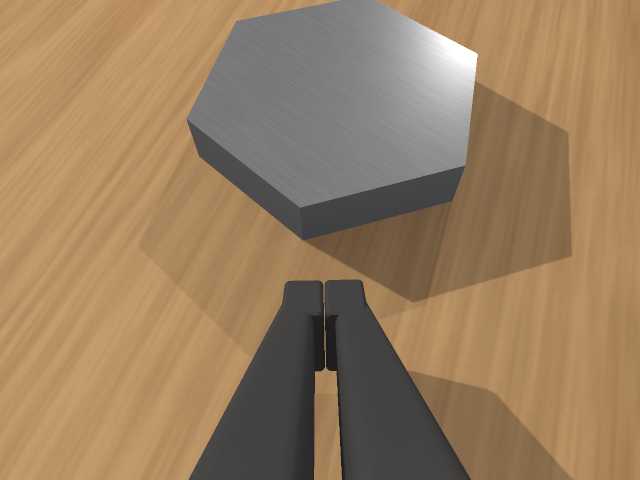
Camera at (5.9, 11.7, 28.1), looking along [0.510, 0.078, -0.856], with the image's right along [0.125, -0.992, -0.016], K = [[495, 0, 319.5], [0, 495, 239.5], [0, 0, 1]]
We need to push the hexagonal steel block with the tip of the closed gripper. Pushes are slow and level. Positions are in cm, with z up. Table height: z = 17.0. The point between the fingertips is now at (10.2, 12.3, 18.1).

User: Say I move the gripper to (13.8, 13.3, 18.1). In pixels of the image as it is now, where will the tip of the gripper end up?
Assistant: (304, 174)

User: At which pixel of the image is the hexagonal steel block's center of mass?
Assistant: (337, 105)

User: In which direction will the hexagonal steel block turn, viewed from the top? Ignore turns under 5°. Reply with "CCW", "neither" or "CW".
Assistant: CW
